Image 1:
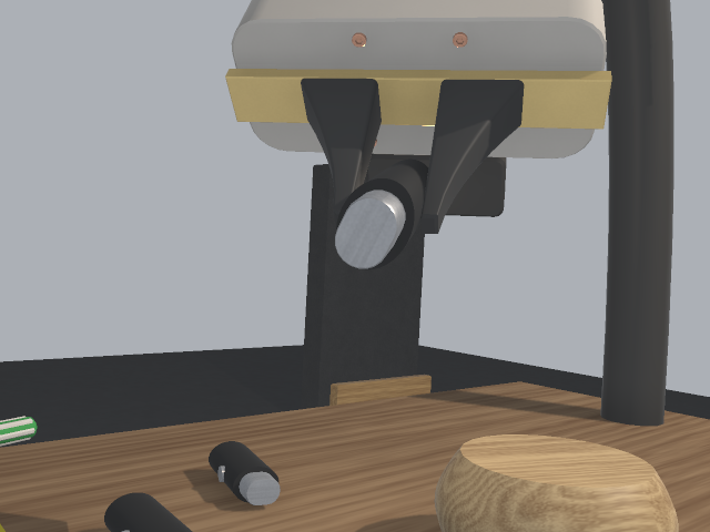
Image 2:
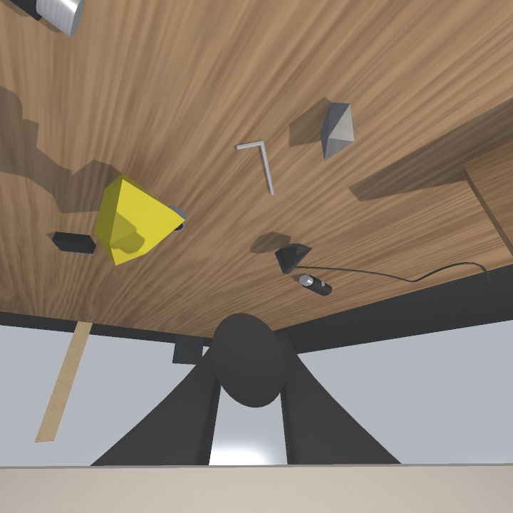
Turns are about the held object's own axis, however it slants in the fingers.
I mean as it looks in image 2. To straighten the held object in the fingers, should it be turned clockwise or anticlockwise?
Clockwise
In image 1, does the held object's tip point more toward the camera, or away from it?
Toward
